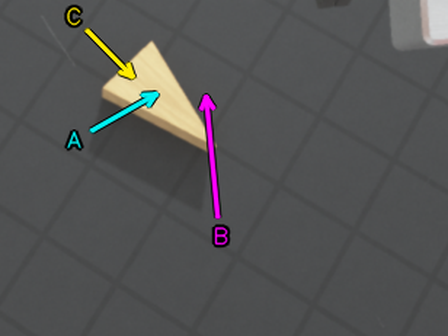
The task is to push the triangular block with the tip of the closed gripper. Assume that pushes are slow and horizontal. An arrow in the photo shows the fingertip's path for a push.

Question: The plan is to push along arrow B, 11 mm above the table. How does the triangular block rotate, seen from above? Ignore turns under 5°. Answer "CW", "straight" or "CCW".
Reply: CCW

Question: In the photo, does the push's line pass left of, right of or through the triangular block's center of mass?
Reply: Right of it

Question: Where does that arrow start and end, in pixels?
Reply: From [217, 216] to [206, 96]
